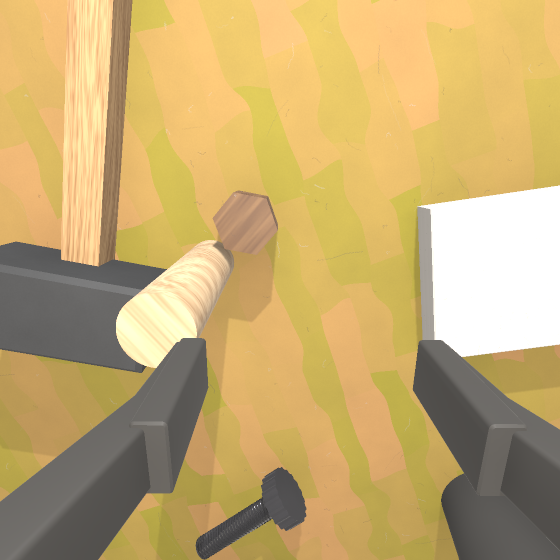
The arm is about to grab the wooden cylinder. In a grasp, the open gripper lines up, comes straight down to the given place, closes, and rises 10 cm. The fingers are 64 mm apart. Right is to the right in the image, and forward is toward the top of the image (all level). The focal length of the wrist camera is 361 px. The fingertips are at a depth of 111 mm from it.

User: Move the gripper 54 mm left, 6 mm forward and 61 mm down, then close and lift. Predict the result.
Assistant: It's held firmly, and lifts cleanly.
